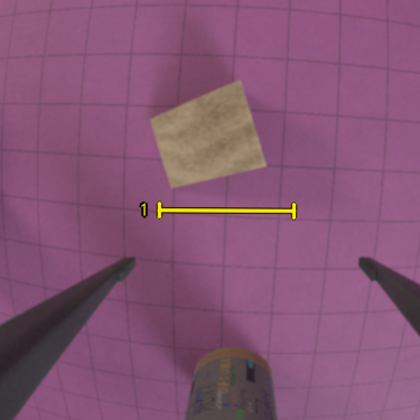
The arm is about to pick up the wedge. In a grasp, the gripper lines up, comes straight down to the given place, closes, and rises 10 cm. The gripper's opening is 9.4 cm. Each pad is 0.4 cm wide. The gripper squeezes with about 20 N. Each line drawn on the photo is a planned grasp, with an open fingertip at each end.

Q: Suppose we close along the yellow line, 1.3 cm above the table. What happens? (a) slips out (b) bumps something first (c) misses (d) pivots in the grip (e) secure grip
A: c
